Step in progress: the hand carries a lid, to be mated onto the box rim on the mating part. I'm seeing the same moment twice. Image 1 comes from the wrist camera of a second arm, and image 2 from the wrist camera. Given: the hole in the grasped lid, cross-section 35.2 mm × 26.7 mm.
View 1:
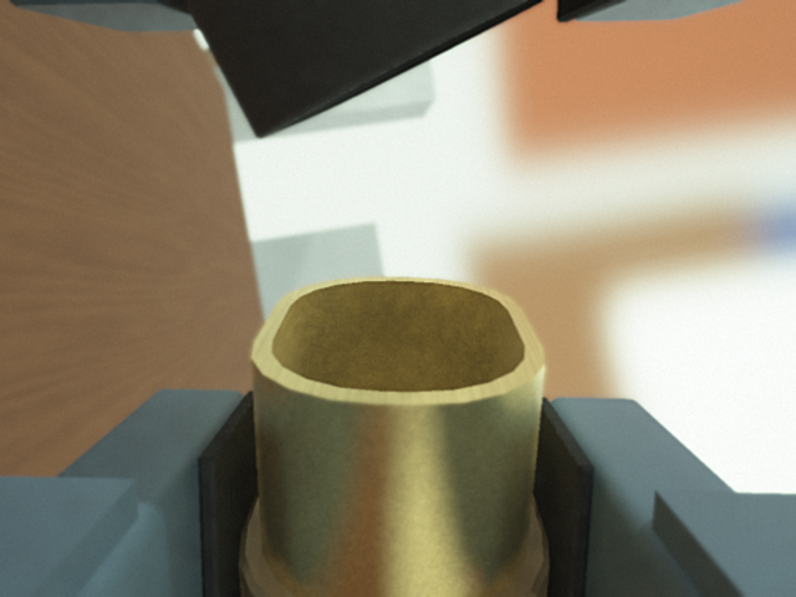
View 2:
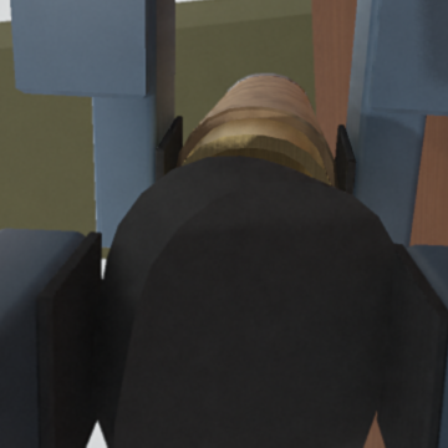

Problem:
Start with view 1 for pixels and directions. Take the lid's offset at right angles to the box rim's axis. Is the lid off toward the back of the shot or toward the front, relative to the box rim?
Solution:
Toward the back
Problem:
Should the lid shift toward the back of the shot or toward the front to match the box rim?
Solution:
Toward the front
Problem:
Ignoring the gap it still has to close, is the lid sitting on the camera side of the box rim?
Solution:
No
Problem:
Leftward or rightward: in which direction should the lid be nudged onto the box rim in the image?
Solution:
Leftward
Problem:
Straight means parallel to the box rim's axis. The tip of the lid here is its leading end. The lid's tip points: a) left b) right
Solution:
b
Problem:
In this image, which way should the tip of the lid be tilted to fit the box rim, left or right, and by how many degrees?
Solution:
Left, 26.6 degrees
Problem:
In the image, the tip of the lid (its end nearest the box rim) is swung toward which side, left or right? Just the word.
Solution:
right
